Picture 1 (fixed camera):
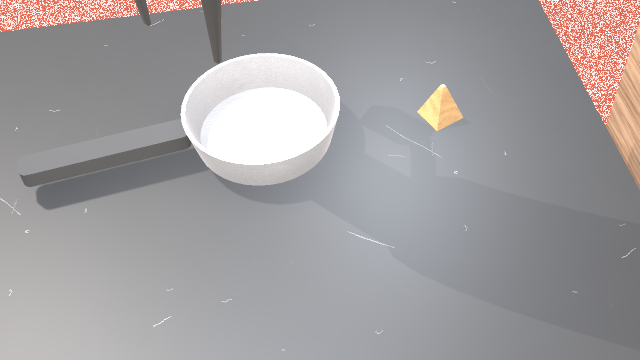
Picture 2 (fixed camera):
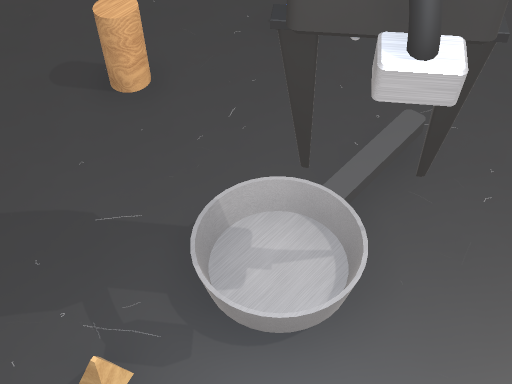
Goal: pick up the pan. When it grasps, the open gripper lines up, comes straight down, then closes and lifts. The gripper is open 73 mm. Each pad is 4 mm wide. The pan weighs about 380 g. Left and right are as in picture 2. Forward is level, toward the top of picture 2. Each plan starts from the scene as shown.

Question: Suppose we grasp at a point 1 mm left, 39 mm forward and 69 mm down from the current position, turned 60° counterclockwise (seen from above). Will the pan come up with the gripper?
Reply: No.

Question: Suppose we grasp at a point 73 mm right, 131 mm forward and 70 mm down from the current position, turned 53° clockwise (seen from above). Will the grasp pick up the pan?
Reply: No
